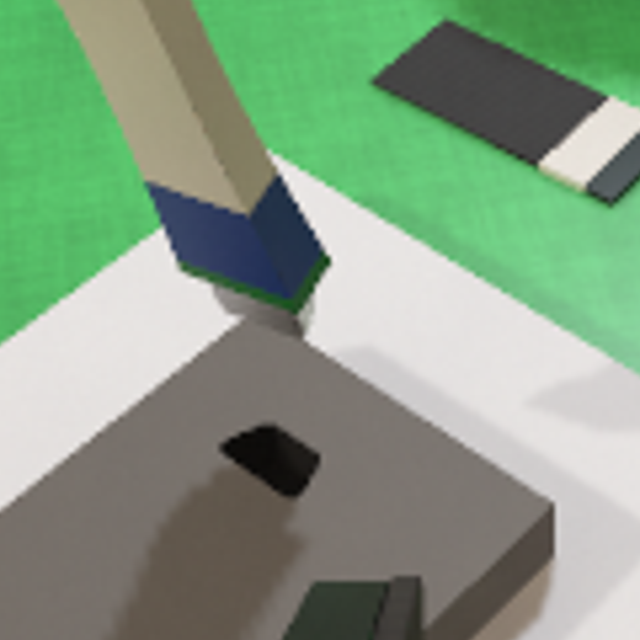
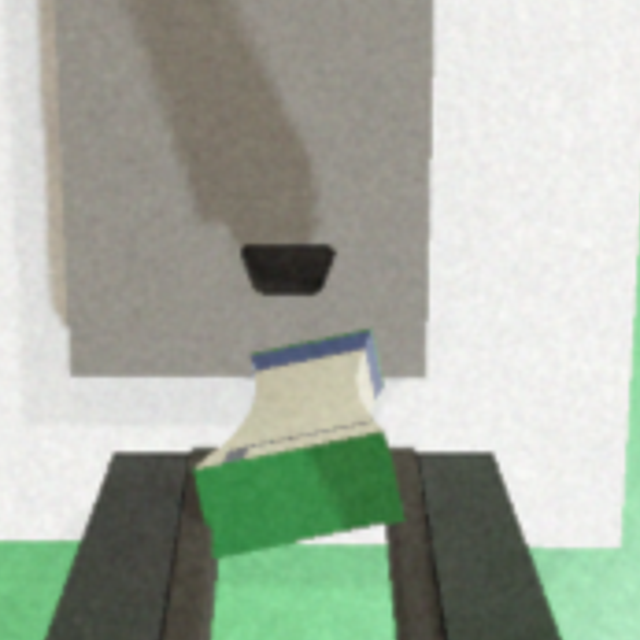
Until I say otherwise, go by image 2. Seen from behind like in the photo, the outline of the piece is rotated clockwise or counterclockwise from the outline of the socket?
counterclockwise
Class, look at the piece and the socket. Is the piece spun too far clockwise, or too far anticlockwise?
anticlockwise
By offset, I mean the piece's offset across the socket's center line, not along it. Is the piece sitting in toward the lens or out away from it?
out
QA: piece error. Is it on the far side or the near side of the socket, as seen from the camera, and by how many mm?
Far side, 5.3 mm
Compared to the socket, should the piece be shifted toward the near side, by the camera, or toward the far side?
Toward the near side, 5.3 mm.
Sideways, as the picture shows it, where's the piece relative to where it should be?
Too far right
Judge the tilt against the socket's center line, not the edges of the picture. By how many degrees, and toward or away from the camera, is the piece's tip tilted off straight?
12 degrees, away from the camera.
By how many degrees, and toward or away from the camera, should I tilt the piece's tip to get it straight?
12 degrees, toward the camera.
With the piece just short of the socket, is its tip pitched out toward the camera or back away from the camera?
Back away from the camera
